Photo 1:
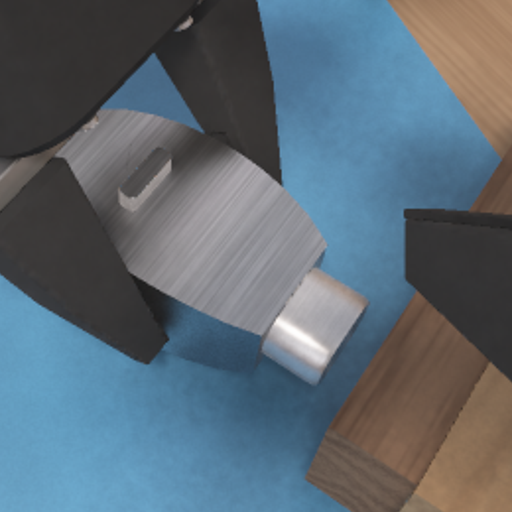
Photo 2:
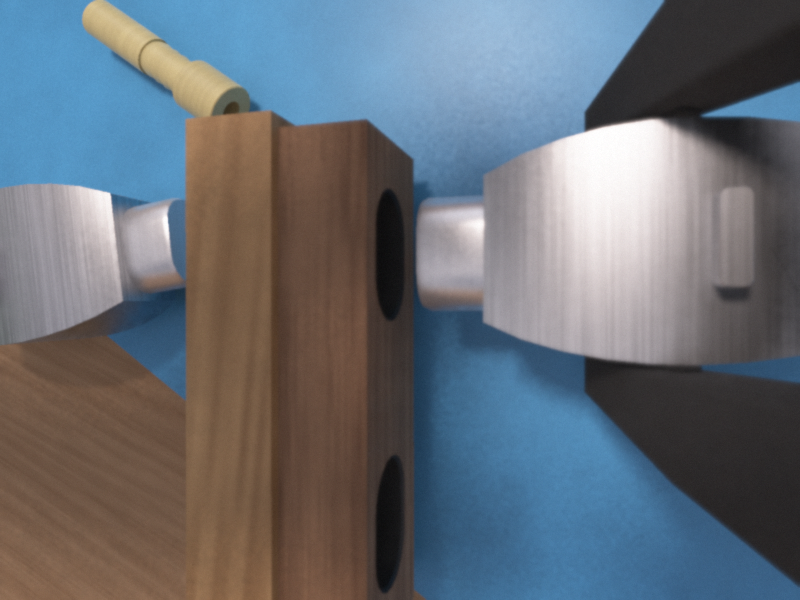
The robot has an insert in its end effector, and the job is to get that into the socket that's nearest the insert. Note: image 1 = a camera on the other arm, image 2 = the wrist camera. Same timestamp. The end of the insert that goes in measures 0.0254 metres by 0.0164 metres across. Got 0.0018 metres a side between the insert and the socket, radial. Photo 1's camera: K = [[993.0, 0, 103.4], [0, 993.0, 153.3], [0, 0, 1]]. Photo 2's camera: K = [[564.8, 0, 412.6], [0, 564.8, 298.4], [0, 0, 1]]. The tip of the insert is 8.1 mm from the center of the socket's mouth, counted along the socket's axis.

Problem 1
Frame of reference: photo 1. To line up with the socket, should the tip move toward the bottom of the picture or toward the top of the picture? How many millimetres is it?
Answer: 0 mm
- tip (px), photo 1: (343, 343)
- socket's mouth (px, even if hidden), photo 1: (375, 361)
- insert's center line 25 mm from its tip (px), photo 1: (254, 287)
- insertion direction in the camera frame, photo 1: [0.79, 0.49, -0.36]
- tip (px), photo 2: (425, 254)
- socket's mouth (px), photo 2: (391, 255)
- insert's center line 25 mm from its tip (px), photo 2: (537, 251)
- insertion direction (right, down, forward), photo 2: [-0.96, 0.00, 0.27]
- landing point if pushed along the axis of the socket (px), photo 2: (391, 255)
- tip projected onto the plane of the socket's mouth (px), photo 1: (374, 362)
